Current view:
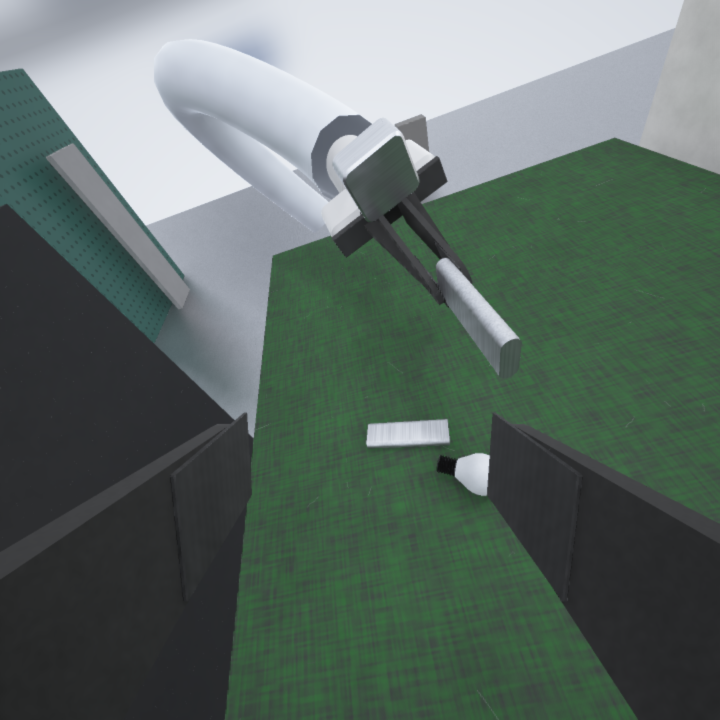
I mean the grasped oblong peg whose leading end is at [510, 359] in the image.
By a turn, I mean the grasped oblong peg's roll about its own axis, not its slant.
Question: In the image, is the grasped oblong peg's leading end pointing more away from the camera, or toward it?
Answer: Toward
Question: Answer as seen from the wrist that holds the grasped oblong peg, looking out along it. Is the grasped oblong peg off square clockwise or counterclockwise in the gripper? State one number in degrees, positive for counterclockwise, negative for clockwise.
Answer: 16.4
